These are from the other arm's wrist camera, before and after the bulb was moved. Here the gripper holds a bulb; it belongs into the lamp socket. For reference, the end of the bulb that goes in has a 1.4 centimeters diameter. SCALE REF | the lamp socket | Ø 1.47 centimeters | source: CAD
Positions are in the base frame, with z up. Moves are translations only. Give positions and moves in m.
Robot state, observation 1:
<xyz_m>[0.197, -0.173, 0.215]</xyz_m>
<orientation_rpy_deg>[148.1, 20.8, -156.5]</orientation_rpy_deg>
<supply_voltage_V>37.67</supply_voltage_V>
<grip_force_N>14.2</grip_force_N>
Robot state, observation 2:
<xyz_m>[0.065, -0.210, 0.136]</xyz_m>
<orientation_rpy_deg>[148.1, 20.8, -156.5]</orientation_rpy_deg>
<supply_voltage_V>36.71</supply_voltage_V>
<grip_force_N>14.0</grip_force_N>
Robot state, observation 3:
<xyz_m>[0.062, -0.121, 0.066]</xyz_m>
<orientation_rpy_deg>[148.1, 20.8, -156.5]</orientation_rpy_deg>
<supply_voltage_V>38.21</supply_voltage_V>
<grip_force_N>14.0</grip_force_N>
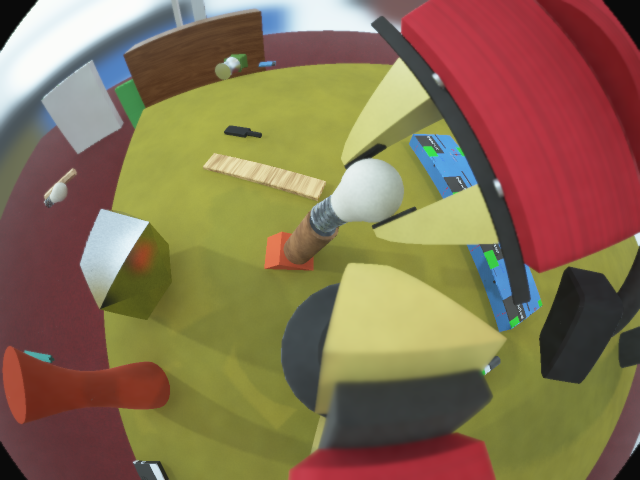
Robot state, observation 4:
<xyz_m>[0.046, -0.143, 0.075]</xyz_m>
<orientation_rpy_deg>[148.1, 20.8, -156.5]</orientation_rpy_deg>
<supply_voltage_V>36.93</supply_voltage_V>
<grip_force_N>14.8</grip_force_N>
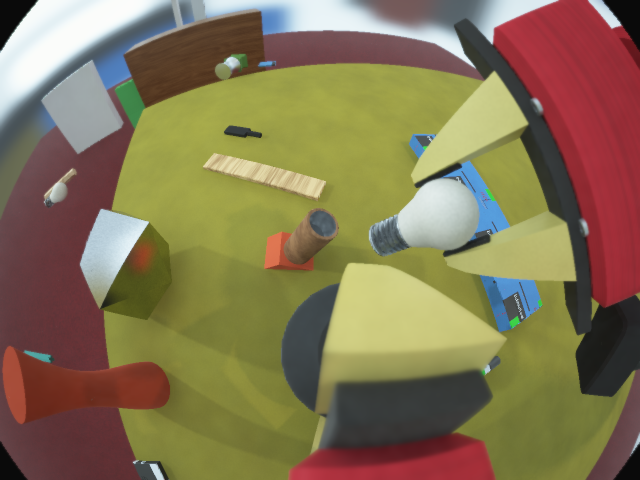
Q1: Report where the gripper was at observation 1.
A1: [0.197, -0.173, 0.215]
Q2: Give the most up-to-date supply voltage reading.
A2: 36.93 V
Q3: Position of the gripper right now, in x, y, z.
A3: [0.046, -0.143, 0.075]
